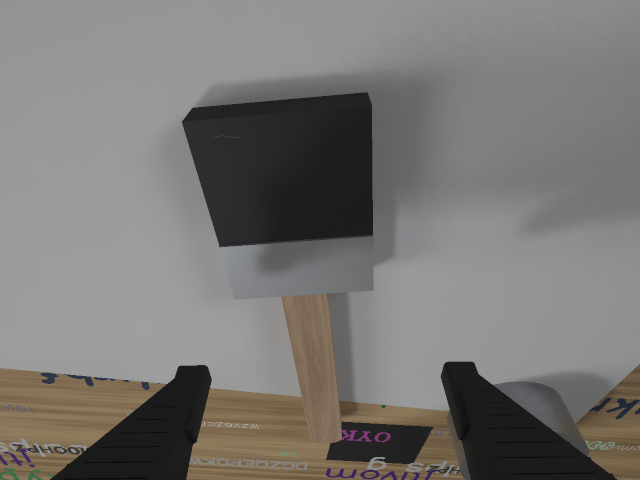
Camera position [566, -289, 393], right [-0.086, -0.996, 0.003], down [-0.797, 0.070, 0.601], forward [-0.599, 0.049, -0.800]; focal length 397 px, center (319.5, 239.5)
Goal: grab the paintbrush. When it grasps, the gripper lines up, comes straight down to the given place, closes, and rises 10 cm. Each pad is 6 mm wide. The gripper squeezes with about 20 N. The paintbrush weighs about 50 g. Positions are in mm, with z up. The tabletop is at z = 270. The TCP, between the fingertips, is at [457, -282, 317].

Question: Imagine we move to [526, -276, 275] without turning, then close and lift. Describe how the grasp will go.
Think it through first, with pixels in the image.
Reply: Open fingertips: [164, 116] and [410, 111]
Their height above the table: 5 mm
Way in: clear.
The fingers overlap it by 7 mm from their tips.
Width at the pads: 54 mm
Once gripped, the pads press on it head-on.
Weight: about 50 g
Center of mass: [304, 284], 70 mm horizontally from the middle of where it's gripped
The pads can hold that.
Answer: It's held firmly, and lifts cleanly.
